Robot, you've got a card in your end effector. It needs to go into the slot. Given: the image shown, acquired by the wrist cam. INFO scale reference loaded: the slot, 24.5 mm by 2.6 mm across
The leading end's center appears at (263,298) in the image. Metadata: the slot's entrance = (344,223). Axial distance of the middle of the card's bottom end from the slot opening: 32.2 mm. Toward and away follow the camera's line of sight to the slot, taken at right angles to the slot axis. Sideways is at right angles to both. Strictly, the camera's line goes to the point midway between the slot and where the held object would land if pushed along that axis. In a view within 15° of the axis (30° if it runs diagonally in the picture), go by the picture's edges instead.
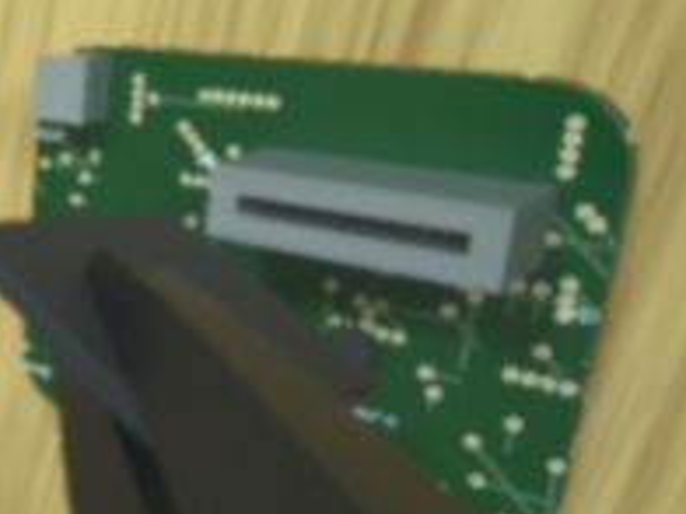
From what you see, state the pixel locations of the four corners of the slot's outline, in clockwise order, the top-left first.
(236,193), (472,233), (468,256), (234,213)
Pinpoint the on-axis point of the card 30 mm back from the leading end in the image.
(62,327)
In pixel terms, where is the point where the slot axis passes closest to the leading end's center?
(201,284)
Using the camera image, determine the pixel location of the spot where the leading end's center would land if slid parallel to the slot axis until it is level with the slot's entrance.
(401,232)
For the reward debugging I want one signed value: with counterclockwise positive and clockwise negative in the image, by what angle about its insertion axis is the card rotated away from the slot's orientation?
-27°
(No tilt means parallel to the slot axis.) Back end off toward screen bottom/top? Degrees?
Toward screen top, 9°
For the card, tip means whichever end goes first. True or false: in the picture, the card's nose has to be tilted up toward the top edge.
True
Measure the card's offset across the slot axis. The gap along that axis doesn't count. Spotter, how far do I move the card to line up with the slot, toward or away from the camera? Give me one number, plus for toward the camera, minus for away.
-4.6 mm
